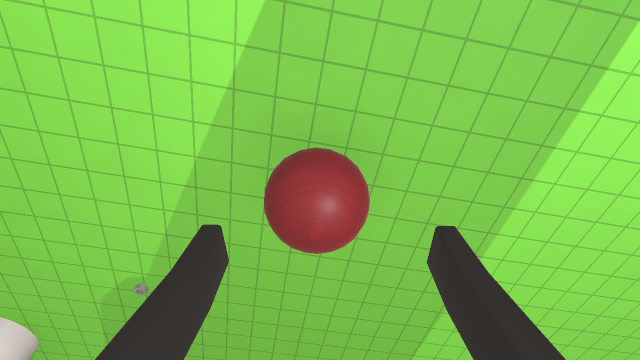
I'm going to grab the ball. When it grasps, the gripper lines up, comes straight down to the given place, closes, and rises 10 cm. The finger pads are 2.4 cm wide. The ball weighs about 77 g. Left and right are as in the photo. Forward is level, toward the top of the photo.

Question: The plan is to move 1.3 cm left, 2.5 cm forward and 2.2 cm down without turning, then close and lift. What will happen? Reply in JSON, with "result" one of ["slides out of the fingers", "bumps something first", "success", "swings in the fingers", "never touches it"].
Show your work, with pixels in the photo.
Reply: Open fingertips: (204, 174) and (399, 175)
Their height above the table: 5.2 cm
Way in: clear.
The fingers overlap it by 0.5 cm from their tips.
They meet a corner or a slope.
That's too steep for friction to hold.
Answer: {"result": "slides out of the fingers"}
